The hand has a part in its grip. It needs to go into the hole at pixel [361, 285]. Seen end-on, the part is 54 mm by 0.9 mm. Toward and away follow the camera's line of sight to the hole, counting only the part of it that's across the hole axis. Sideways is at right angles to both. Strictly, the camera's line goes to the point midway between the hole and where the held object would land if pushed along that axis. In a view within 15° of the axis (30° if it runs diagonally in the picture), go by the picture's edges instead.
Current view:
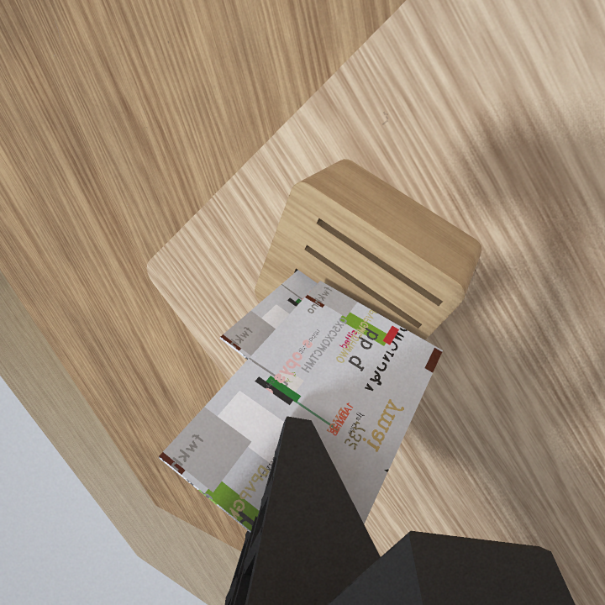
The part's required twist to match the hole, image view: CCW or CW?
CW
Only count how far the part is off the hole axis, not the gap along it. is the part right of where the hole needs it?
yes
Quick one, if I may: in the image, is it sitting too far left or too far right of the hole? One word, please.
right
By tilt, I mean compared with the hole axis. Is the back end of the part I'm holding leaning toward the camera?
No.
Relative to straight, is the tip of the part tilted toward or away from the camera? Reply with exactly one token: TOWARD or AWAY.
TOWARD
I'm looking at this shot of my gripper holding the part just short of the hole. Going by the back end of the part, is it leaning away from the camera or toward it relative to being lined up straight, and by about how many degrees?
Away from the camera, 8°
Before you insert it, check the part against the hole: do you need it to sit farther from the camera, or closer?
Closer
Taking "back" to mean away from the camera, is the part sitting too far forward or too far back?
too far back
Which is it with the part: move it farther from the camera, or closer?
Move it closer to the camera, 2 mm.
